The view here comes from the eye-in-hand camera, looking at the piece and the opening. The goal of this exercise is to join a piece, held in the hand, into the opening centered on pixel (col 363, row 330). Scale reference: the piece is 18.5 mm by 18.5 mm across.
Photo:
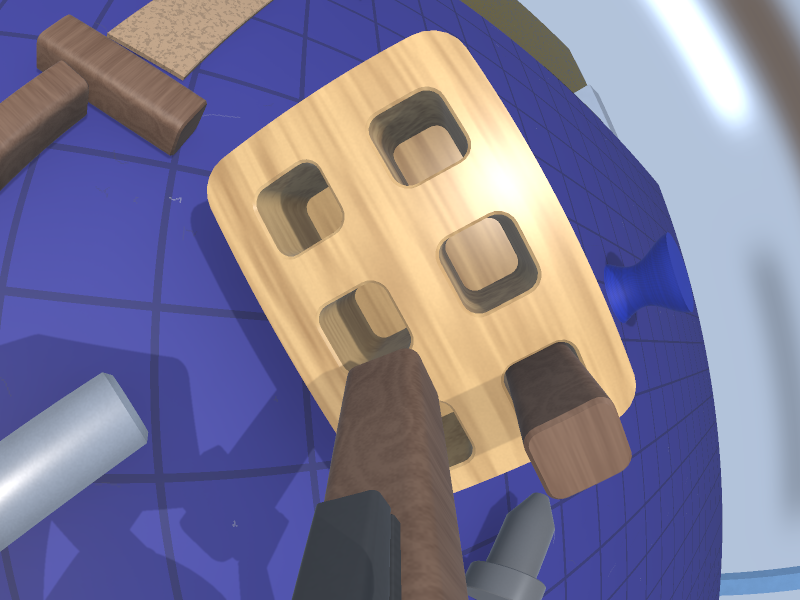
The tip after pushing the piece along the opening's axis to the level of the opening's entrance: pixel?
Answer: (397, 376)

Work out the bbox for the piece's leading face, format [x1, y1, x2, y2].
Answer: [347, 346, 437, 421]

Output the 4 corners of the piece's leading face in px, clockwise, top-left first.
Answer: (347, 371), (411, 346), (437, 400), (376, 421)

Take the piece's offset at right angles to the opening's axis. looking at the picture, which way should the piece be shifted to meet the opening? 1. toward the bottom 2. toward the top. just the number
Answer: 2

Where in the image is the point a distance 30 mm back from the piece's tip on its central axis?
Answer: (392, 474)

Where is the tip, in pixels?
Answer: (393, 386)

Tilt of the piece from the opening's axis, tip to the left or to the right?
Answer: Left

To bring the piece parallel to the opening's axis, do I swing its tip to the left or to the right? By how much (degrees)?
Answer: Right, 9°

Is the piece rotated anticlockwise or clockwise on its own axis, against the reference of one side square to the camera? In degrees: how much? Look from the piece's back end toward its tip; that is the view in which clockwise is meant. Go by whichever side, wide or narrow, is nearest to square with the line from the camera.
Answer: Anticlockwise, 24°

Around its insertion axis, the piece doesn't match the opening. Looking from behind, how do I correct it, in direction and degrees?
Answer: Counter-clockwise by 6°

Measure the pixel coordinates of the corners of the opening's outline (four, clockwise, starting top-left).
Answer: (311, 313), (377, 277), (417, 347), (350, 380)

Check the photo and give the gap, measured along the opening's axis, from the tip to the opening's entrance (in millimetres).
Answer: 7 mm

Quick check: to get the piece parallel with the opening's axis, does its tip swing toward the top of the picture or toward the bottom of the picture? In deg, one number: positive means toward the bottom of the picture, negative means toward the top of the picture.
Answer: 11

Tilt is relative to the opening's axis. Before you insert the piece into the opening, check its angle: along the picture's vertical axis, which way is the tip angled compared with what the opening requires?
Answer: Up
